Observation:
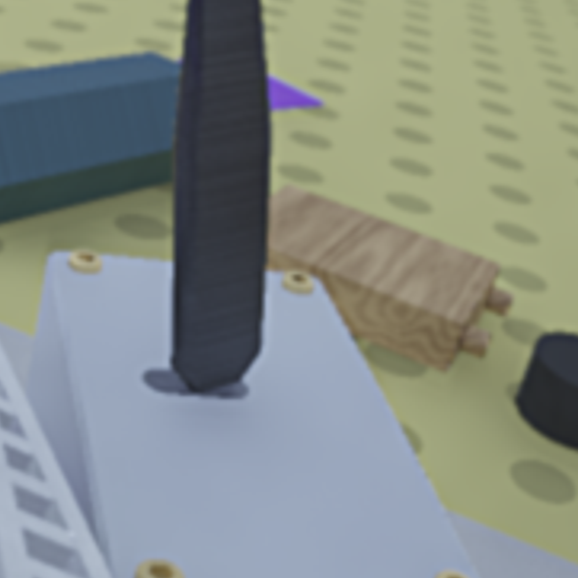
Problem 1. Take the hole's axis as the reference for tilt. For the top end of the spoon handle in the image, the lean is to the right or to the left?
left
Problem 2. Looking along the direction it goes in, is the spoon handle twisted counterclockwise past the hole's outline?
Yes.
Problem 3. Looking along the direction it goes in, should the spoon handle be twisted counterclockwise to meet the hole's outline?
No.
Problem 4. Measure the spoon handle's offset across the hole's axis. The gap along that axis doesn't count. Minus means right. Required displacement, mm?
2 mm
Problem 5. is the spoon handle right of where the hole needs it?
yes
